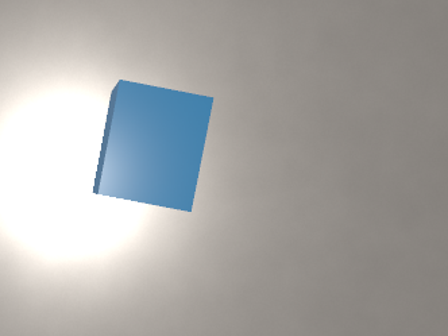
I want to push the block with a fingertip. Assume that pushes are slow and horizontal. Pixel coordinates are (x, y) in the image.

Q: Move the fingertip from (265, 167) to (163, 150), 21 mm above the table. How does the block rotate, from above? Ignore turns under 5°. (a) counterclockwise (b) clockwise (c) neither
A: c
